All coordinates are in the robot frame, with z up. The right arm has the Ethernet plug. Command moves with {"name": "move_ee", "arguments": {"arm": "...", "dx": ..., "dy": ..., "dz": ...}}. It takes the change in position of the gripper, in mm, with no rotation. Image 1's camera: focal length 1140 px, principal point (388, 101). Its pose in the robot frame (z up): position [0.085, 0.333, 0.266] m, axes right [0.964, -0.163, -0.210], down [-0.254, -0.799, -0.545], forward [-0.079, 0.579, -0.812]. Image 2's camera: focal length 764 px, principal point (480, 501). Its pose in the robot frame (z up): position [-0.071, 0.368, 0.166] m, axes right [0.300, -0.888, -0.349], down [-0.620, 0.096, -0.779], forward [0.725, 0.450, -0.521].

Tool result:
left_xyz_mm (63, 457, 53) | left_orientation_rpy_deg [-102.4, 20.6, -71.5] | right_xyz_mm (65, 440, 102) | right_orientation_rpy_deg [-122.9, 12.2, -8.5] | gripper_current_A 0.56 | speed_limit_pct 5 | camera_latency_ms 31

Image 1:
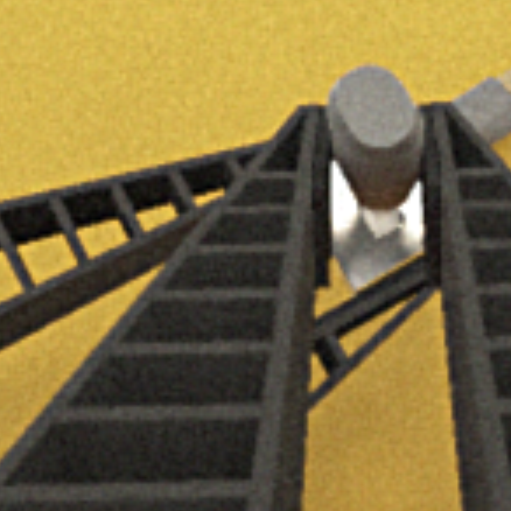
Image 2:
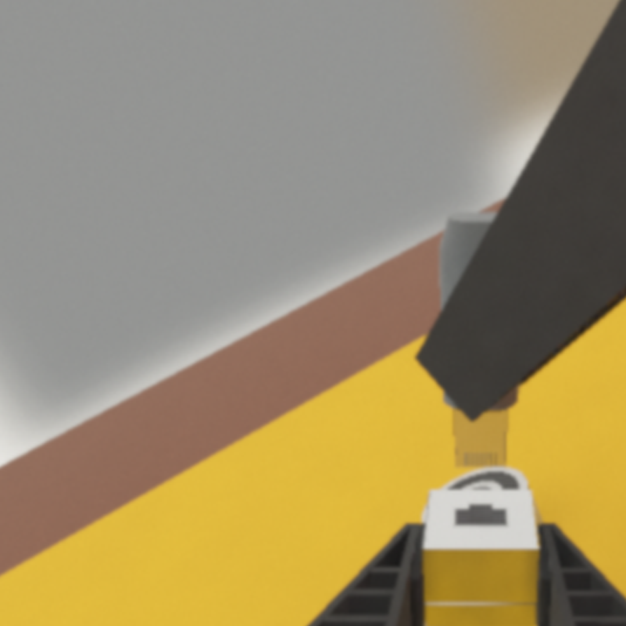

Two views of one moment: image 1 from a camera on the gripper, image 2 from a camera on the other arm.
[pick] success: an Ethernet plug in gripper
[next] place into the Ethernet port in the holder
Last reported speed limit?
5%
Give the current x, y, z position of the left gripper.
(63, 457, 53)
